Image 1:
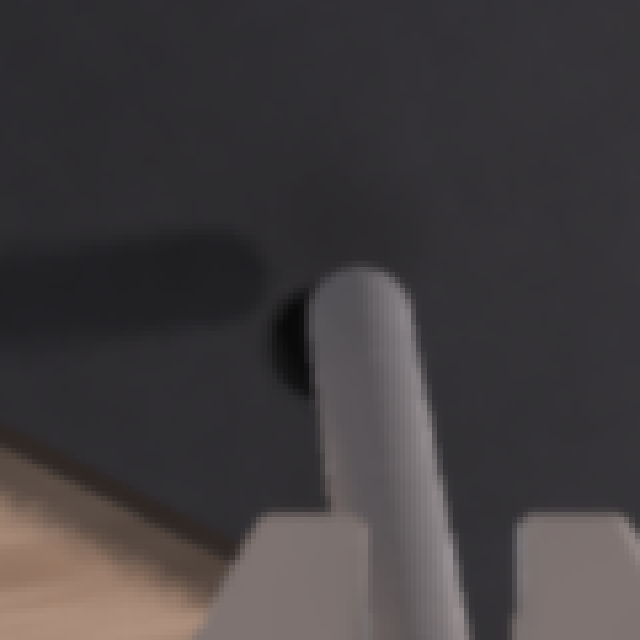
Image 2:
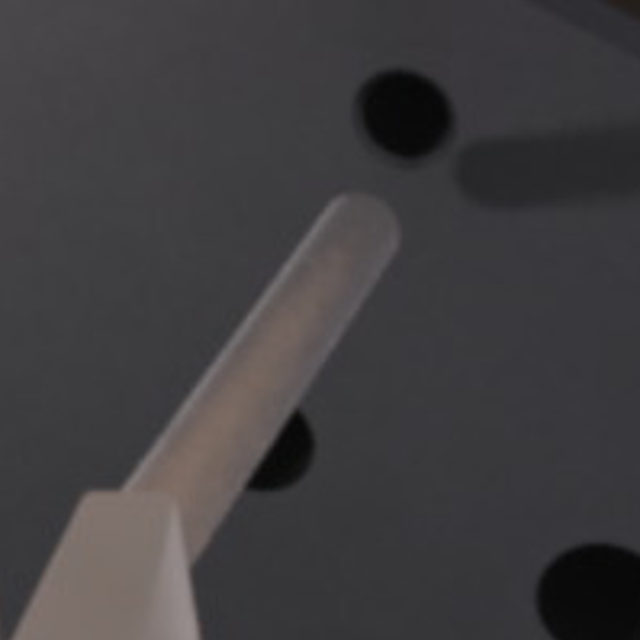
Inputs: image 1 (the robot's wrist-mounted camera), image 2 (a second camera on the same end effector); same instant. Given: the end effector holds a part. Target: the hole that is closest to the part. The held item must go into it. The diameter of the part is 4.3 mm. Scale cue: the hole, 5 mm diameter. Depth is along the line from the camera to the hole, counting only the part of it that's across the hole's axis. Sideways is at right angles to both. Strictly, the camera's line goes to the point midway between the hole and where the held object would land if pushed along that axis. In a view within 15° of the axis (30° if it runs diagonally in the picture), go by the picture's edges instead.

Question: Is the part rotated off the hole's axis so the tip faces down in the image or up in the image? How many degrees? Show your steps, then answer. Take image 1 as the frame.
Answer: Tip at [358, 313]
30 mm back along its center line: [396, 566]
If it were straight, that would be at [364, 523]
The difference has a component of 44.1 px down in the image
At about 26.04 px/mm, that's 44.1 / 26.04 = 1.7 mm
Its back end leans asin(1.7 / 30) = 3° that way, so its tip points up in the image
Answer: 3° up
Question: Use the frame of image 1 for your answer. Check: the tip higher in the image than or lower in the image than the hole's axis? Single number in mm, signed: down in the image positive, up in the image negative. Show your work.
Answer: Tip at [358, 313], hole at [326, 349]
Gap along the axis ≈ 7.1 mm
Pushed straight in, it lands at [357, 271]
Its miss has a component of 78.1 px up in the image
Scale that way ≈ 22.29 px/mm
Offset = 78.1 / 22.29 = 3.5 mm
Answer: -3.5
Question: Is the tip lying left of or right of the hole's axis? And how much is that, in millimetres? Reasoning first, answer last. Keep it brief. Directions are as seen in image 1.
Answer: Tip at [358, 313], hole at [326, 349]
Gap along the axis ≈ 7.1 mm
Pushed straight in, it lands at [357, 271]
Its miss has a component of 31.2 px right
Scale that way ≈ 22.92 px/mm
Offset = 31.2 / 22.92 = 1.4 mm
Answer: 1.4 mm right
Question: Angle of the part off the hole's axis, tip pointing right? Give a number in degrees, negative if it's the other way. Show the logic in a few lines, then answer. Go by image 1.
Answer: Tip at [358, 313]
30 mm back along its center line: [396, 566]
If it were straight, that would be at [364, 523]
The difference has a component of 32.0 px right
At about 27.23 px/mm, that's 32.0 / 27.23 = 1.2 mm
Its back end leans asin(1.2 / 30) = 2° that way, so its tip points left
Answer: -2
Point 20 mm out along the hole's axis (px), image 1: [327, 481]
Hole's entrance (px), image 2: [404, 119]
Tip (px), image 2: [362, 227]
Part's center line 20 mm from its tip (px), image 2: [266, 367]
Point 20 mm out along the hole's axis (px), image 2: [333, 264]
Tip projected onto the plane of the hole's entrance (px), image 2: [386, 177]
